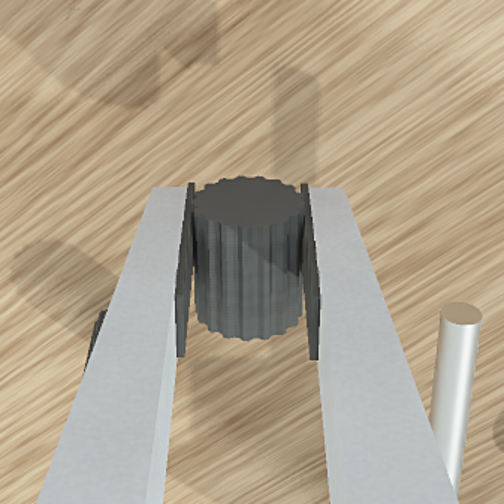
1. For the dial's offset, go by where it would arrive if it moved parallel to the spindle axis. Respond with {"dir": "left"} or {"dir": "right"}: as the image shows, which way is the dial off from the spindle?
{"dir": "left"}
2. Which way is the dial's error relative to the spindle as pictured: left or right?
Left
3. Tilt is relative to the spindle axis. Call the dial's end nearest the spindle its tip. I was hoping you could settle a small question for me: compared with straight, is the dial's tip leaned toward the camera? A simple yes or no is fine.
Yes
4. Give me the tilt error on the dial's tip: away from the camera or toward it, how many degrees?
Toward the camera, 2°
